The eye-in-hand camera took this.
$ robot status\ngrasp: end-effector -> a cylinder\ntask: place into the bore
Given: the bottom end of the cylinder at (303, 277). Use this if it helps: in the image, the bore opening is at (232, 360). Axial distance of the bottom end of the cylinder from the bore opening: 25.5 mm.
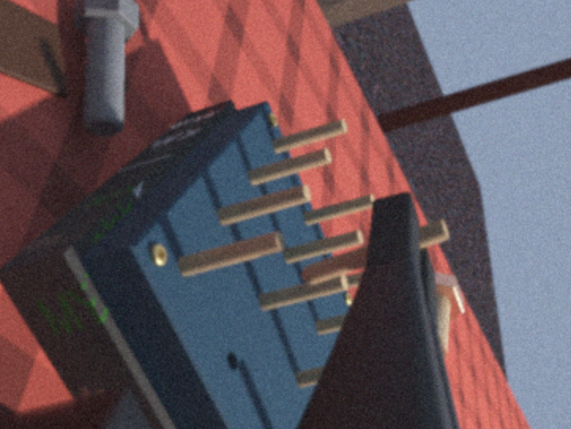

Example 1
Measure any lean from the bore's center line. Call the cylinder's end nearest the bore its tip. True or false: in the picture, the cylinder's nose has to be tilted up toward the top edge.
True
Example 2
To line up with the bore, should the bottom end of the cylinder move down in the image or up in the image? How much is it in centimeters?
1.5 cm down
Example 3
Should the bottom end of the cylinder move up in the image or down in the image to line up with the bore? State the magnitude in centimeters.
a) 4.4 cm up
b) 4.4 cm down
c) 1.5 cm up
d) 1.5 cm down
d
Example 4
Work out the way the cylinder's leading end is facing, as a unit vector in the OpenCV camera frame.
[-0.93, 0.32, 0.18]
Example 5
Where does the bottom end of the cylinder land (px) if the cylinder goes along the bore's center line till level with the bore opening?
(201, 303)
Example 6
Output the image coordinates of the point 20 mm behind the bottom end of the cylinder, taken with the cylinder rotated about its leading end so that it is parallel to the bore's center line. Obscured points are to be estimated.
(388, 255)
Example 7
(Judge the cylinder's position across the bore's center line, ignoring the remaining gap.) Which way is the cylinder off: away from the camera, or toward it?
toward
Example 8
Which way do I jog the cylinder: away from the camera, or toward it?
away
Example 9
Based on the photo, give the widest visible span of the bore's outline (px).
20
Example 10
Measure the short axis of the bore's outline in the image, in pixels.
10
